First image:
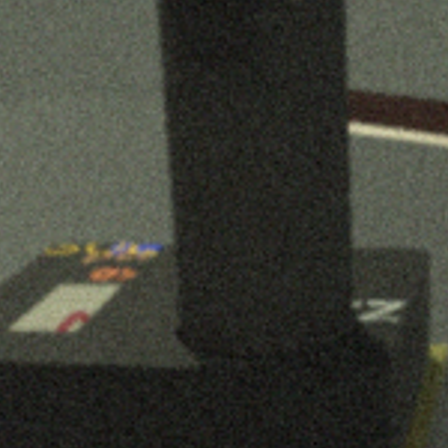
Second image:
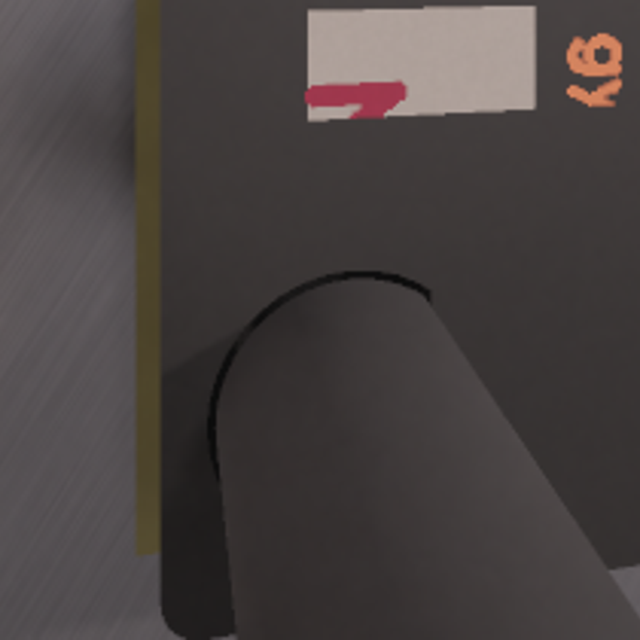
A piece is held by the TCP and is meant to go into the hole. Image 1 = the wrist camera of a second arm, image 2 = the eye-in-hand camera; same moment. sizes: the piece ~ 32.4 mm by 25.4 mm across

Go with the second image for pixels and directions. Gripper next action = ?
It's lined up and straight, so guide it straight in.
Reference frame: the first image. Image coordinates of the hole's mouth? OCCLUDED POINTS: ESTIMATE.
(267, 327)
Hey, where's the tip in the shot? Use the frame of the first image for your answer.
(267, 326)
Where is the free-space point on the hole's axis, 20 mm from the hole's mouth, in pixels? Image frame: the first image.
(262, 222)
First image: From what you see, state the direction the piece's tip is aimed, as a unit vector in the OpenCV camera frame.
[0.04, 0.95, 0.32]
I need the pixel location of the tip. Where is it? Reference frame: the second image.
(350, 412)
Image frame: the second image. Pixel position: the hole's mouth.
(350, 410)
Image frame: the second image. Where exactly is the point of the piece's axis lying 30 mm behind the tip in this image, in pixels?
(407, 563)
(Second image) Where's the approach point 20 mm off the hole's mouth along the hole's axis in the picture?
(384, 503)
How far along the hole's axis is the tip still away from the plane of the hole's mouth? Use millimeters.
0.2 mm
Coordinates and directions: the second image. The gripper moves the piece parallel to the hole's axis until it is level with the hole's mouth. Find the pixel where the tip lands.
(350, 411)
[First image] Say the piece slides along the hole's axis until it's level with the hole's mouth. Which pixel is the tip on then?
(267, 327)
